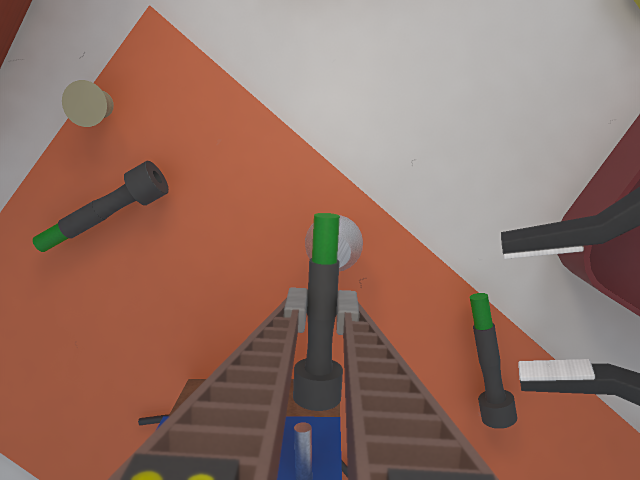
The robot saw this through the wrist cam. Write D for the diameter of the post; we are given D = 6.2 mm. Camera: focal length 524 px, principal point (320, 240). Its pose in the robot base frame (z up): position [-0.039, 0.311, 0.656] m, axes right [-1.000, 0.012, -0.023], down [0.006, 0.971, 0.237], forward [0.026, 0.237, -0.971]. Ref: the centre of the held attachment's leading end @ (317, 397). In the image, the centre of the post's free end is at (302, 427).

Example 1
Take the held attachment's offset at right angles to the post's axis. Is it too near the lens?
No
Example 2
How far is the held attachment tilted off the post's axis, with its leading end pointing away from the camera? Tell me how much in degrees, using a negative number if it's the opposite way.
1
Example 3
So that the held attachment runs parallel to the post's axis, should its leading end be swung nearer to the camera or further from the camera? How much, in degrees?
Nearer, 1°
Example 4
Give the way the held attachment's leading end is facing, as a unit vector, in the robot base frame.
[0.06, 1.00, -0.01]
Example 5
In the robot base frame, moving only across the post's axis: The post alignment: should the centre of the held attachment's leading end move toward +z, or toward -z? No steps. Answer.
+z
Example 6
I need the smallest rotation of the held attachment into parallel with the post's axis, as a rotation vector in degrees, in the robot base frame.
[0, 0, 4]
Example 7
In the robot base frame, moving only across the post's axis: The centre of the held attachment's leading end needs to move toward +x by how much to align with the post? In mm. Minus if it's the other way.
5.1
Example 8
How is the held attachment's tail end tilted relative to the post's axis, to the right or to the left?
Right
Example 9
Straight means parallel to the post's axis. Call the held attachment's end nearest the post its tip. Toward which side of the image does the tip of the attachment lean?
Left
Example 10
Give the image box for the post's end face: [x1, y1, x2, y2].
[294, 422, 311, 432]
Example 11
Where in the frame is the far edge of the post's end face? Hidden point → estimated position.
(302, 422)
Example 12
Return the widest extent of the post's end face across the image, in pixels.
17 px
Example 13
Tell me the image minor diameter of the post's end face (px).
10 px
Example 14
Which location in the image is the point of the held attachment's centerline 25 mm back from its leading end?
(320, 334)
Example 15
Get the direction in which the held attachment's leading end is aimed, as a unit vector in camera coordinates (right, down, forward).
[-0.05, 0.97, 0.25]
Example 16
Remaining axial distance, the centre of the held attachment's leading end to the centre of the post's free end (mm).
9.5 mm
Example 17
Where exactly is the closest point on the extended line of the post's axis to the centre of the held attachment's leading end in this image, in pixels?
(302, 403)
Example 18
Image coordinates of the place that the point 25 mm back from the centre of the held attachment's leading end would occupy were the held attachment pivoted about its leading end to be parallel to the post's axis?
(316, 333)
